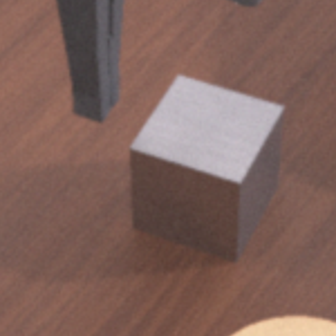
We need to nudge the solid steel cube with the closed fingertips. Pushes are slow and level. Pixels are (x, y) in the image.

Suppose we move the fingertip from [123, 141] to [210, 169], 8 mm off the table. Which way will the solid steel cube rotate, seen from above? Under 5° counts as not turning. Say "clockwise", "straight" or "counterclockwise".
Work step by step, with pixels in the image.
In the image, it goes mostly right.
The center of mass is at [207, 168]. Projected to the push's height, it's at [206, 192].
The push's line passes above the center of mass.
Pushing right, above the center of mass, turns it clockwise.
Answer: clockwise
